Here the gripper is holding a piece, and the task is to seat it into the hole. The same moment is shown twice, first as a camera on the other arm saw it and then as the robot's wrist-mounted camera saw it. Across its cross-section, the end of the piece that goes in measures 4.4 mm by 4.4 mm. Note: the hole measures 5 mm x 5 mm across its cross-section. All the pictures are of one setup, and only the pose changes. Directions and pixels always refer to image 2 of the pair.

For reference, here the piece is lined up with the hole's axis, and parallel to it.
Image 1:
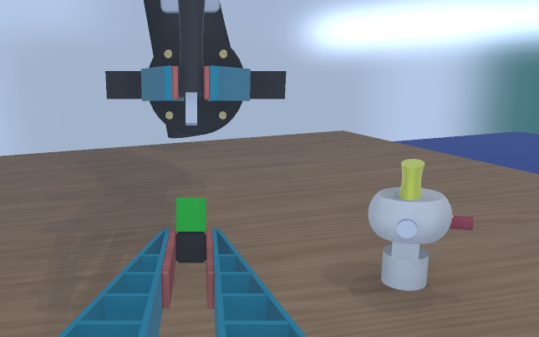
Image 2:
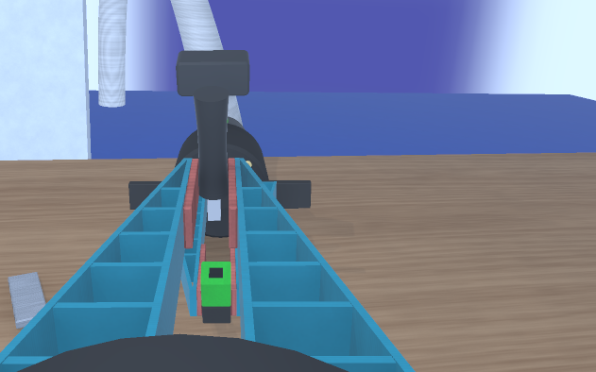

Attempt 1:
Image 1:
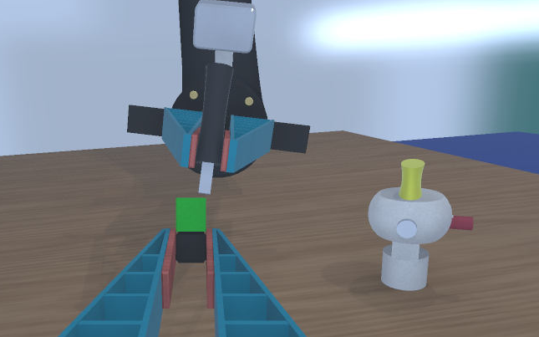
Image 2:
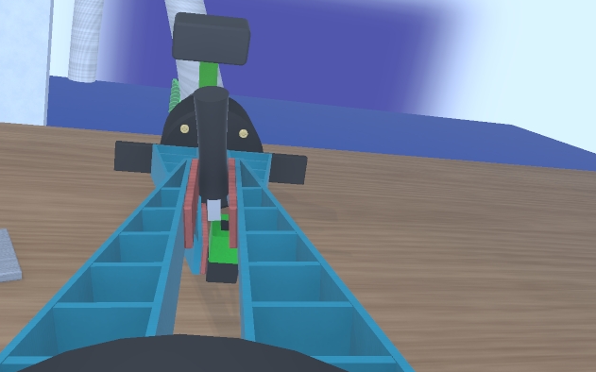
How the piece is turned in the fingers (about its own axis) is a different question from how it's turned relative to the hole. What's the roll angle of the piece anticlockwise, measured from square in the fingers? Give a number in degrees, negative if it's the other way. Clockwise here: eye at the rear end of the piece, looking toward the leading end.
1

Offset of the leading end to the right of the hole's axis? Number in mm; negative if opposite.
-5.2

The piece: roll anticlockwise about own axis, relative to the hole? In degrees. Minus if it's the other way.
-1

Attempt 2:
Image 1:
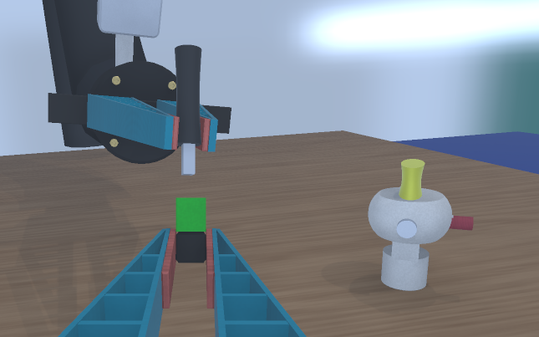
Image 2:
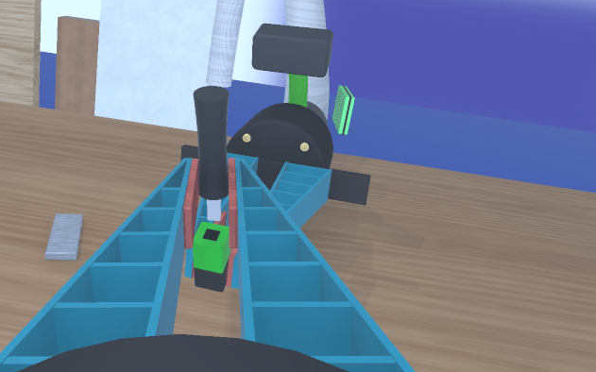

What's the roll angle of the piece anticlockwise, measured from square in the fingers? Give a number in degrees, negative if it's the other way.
-2

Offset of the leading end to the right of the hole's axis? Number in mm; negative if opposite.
1.2

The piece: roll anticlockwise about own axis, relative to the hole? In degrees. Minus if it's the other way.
14

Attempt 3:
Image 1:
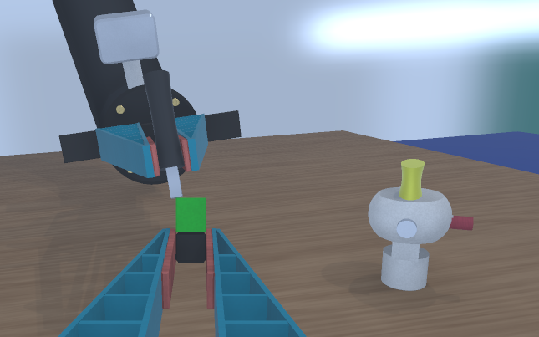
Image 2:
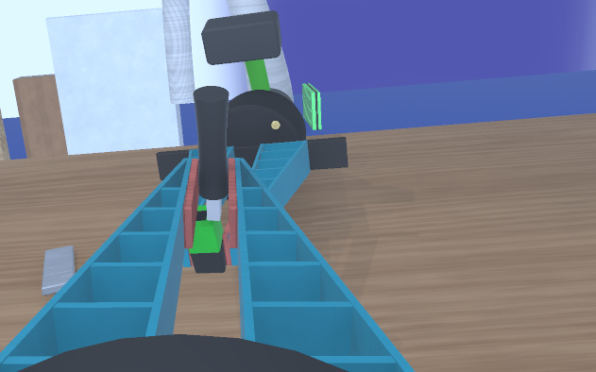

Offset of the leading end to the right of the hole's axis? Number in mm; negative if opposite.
4.8
